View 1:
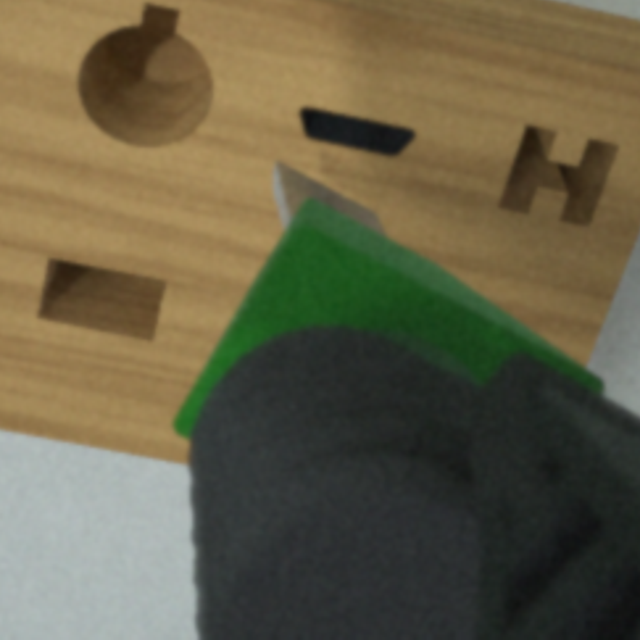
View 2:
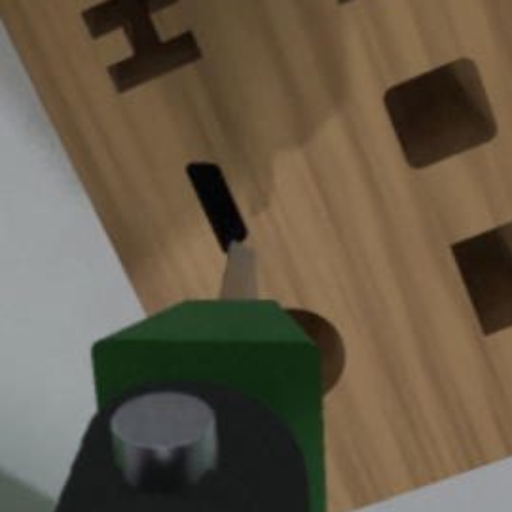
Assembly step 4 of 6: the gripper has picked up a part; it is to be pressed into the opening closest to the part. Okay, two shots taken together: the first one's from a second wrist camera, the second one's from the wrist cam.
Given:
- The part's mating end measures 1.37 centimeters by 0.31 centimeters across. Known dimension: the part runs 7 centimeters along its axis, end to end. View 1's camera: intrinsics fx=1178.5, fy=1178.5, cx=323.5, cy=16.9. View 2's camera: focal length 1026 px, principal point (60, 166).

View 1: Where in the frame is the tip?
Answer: (319, 196)
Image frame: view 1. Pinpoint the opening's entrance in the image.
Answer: (355, 132)
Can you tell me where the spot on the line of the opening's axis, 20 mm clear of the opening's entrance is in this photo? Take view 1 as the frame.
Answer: (360, 215)
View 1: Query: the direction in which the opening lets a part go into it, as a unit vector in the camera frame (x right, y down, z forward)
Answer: [0.00, -0.37, 0.93]
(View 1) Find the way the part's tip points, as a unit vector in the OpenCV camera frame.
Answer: [-0.14, -0.23, 0.96]
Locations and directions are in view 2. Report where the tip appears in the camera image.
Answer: (246, 289)
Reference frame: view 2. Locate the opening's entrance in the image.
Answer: (218, 205)
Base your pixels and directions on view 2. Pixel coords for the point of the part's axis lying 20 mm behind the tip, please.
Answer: (233, 365)
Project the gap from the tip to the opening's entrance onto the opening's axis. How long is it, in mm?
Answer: 18.0 mm
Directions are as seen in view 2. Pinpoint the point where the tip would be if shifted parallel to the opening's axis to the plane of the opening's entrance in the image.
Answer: (230, 233)
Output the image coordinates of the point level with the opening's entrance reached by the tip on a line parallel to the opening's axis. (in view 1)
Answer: (319, 124)
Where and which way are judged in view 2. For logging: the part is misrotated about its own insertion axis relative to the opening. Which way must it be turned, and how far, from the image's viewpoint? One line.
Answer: counterclockwise 19 degrees
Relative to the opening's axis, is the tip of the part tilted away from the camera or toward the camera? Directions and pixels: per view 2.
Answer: Away
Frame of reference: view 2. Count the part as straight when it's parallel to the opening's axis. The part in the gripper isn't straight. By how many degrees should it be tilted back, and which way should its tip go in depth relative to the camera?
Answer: 4°, tip toward the camera
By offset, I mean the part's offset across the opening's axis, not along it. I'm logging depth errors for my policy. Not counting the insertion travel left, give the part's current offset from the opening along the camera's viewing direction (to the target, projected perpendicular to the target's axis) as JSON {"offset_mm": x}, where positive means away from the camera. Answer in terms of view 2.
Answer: {"offset_mm": 4.6}
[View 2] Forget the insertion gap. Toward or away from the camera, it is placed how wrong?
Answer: Too far away from the camera
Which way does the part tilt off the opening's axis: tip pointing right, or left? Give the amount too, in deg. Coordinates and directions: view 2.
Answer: Right, 10°
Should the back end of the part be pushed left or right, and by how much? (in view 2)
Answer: Right, 10°
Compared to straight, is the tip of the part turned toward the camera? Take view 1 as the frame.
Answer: No
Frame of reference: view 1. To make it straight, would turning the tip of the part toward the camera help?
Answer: Yes
